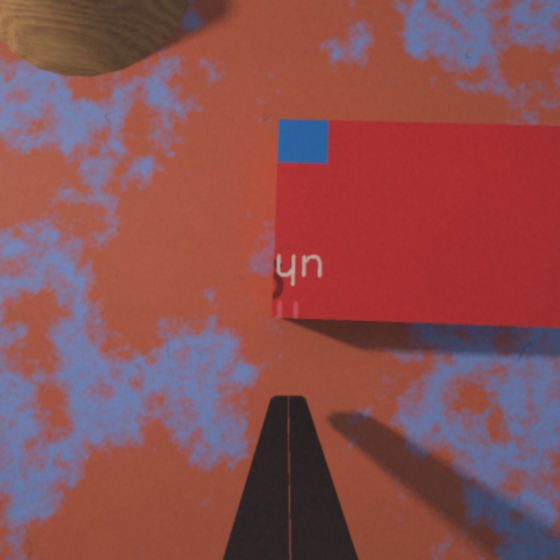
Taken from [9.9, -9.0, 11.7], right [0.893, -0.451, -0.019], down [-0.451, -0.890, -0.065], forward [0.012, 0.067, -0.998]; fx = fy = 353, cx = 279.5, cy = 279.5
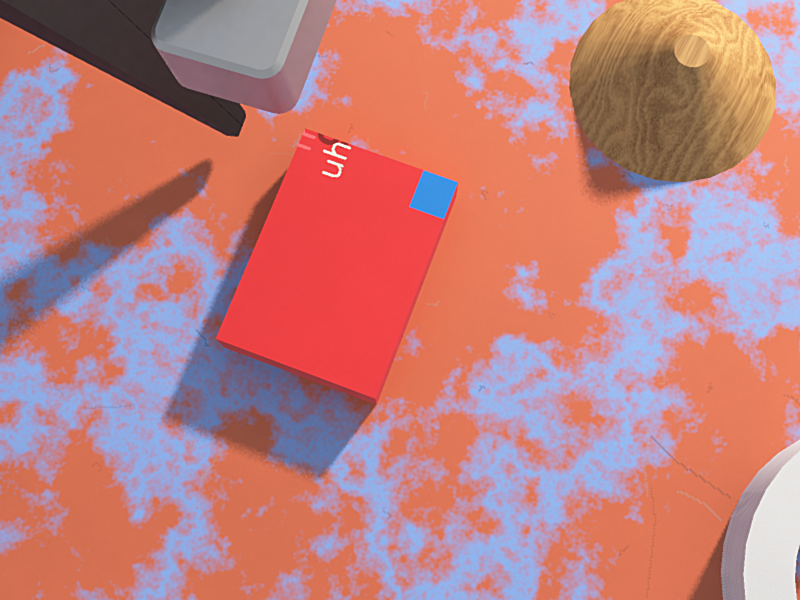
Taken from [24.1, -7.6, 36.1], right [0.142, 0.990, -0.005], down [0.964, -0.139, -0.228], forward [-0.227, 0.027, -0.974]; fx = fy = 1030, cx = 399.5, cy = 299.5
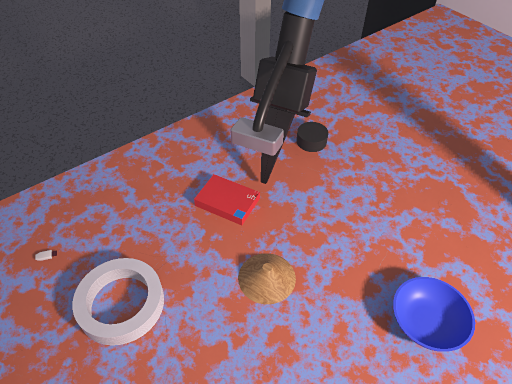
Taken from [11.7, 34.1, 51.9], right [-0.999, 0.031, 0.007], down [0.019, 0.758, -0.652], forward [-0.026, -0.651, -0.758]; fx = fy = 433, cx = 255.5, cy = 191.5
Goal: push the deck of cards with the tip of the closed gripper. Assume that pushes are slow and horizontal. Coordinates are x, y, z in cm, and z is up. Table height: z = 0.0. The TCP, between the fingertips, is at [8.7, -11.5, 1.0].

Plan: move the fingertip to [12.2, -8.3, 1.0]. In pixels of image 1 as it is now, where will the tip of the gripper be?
[344, 250]

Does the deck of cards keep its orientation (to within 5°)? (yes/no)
no
